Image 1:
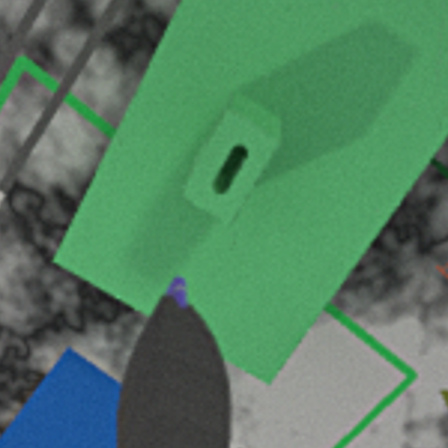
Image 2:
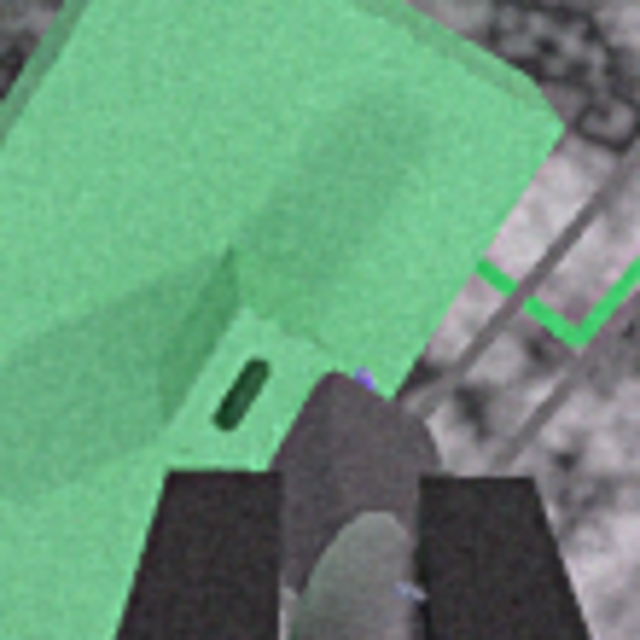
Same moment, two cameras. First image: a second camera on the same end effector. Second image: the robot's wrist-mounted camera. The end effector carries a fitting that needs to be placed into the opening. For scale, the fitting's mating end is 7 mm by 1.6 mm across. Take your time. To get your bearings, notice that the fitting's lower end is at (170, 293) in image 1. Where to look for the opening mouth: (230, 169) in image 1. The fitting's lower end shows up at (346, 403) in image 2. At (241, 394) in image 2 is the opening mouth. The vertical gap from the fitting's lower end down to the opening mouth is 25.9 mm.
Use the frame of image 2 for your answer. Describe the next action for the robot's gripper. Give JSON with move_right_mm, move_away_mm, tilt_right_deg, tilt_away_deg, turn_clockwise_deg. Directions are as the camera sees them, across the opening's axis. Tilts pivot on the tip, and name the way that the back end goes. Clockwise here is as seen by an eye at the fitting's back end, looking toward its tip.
{"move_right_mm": -8.7, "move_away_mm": 8.4, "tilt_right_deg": 4, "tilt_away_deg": 11, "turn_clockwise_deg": 1}

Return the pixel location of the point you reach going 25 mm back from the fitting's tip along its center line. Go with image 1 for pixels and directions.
(172, 408)

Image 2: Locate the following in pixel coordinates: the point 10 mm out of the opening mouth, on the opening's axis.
(248, 439)

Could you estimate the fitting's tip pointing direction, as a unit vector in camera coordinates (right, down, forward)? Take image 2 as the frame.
[-0.03, 0.01, 1.00]

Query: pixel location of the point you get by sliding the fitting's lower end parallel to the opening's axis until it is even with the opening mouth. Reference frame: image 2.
(316, 290)

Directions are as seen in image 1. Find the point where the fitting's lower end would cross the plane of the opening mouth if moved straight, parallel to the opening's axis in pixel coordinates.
(186, 235)
